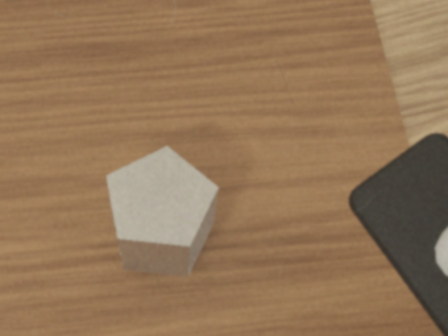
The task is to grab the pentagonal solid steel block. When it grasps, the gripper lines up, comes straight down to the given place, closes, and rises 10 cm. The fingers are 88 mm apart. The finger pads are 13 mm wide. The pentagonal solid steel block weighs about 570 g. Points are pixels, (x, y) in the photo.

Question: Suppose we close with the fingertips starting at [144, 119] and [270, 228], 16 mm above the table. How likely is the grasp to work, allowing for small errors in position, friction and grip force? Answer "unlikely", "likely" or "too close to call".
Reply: unlikely
